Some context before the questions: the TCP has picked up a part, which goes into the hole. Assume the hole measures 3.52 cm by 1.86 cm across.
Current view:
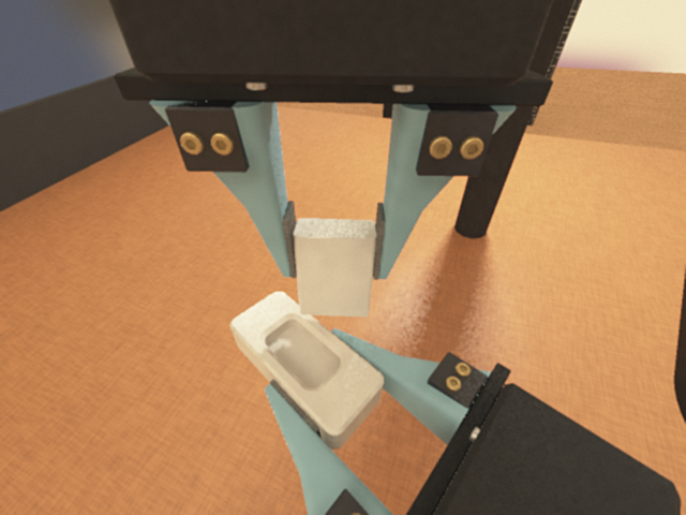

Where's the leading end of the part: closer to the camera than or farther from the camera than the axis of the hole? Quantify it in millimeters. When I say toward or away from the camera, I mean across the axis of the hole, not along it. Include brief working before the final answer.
Leading end at [335, 304], hole at [301, 348]
Gap along the axis ≈ 9.1 mm
Pushed straight in, it lands at [335, 316]
Its miss has a component of 28.2 px farther from the camera
Scale that way ≈ 1.81 px/mm
Offset = 28.2 / 1.81 = 15.6 mm
Final answer: 15.6 mm farther

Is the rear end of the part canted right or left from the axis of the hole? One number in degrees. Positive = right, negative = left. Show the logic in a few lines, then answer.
Leading end at [335, 304]
30 mm back along its center line: [335, 250]
If it were straight, that would be at [334, 255]
The difference has a component of 1.4 px right
At about 2.47 px/mm, that's 1.4 / 2.47 = 0.6 mm
Its rear end leans asin(0.6 / 30) = 1° that way, so its leading end points left
Final answer: 1

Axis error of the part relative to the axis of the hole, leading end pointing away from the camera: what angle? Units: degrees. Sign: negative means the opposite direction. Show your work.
Leading end at [335, 304]
30 mm back along its center line: [335, 250]
If it were straight, that would be at [334, 255]
The difference has a component of 5.0 px farther from the camera
At about 1.61 px/mm, that's 5.0 / 1.61 = 3.1 mm
Its rear end leans asin(3.1 / 30) = 6° that way, so its leading end points closer to the camera
Final answer: -6

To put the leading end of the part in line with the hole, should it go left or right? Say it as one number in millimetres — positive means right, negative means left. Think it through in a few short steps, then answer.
Leading end at [335, 304], hole at [301, 348]
Gap along the axis ≈ 9.1 mm
Pushed straight in, it lands at [335, 316]
Its miss has a component of 35.7 px right
Scale that way ≈ 2.17 px/mm
Offset = 35.7 / 2.17 = 16.5 mm
Final answer: -16.5

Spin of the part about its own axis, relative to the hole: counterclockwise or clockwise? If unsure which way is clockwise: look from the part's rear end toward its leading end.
counterclockwise

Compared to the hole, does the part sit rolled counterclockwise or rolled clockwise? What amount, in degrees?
42 degrees counterclockwise

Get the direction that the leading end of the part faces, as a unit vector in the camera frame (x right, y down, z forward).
[-0.02, 0.82, 0.57]
